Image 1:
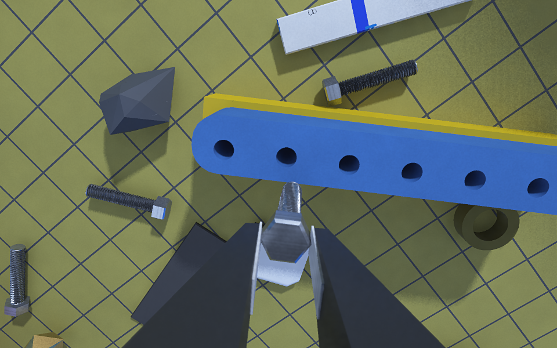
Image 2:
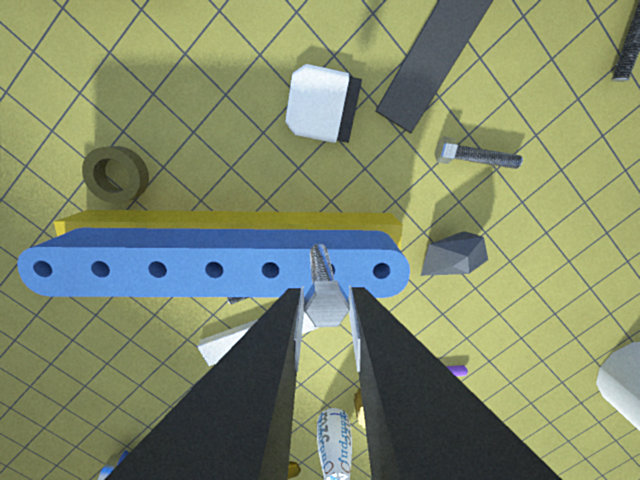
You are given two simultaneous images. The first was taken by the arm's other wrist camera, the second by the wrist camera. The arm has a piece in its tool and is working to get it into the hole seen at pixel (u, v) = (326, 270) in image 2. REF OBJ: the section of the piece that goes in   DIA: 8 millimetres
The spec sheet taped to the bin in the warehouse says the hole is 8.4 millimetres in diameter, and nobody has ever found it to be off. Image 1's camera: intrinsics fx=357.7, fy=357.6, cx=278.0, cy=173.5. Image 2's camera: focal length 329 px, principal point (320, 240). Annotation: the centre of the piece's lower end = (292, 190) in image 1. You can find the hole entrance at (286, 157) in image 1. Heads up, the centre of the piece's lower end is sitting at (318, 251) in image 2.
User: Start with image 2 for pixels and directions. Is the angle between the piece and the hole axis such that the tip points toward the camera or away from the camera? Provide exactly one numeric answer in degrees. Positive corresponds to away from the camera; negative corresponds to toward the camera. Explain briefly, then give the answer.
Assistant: If it were straight, the piece would be seen about 21° from end-on
It's seen about 22° from end-on
Its tail end leans 22 - 21 = 1° away from the camera, so its tip points toward the camera
=> -1

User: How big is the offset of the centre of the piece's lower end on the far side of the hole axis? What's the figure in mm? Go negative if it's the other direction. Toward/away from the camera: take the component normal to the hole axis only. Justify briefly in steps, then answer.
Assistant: Image 2: tip at (318, 251), hole at (326, 270)
Image 1: tip at (292, 190), hole at (286, 157)
Let g be the gap along the axis, d the offset away from image 2's camera, and s the offset to the right in image 2
s ≈ -2.8 mm
In image 2 it looks -8.3 mm out along the axis: 0.41 g + 0.91 d + 0.02 s = -8.3
In image 1 it looks 13.0 mm out along the axis: 0.24 g - 0.97 d + 0.04 s = 13.0
Solving: g = 6.4 mm, d = -11.9 mm
=> -11.9

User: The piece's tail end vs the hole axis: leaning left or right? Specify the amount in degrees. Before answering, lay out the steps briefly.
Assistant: Tip at (318, 251)
30 mm back along its center line: (323, 284)
If it were straight, that would be at (320, 282)
The difference has a component of 3.3 px right
At about 2.91 px/mm, that's 3.3 / 2.91 = 1.1 mm
Its tail end leans asin(1.1 / 30) = 2° that way, so its tip points left
=> 2° right
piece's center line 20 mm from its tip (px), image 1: (289, 208)
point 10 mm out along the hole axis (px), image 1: (285, 163)
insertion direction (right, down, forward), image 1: [0.04, -0.28, 0.96]
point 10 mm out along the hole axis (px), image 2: (327, 280)
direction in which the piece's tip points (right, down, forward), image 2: [-0.06, -0.34, 0.94]
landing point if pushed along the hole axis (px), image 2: (318, 246)
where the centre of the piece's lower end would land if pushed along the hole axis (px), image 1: (292, 185)

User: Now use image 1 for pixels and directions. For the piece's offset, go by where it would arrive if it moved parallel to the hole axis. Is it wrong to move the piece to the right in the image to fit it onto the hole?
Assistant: Yes

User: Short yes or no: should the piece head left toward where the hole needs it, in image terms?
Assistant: Yes
